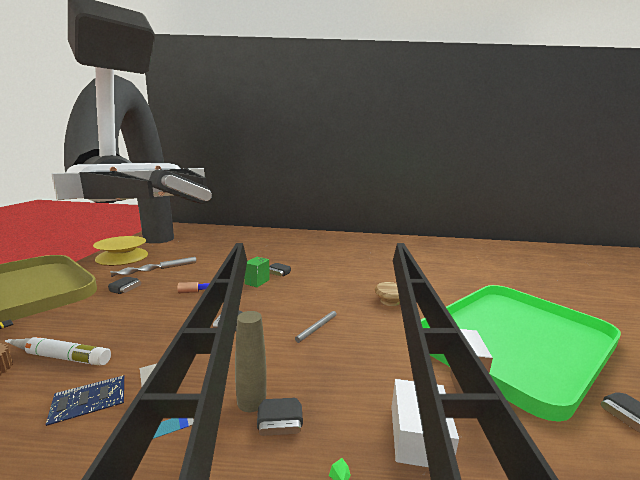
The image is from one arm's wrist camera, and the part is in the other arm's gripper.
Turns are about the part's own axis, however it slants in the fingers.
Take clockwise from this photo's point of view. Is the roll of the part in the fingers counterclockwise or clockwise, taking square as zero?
clockwise
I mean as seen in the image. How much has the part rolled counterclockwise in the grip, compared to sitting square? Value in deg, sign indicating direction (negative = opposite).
-25.5
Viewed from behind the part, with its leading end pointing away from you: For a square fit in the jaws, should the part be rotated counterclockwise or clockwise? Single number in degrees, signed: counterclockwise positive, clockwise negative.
-25.5
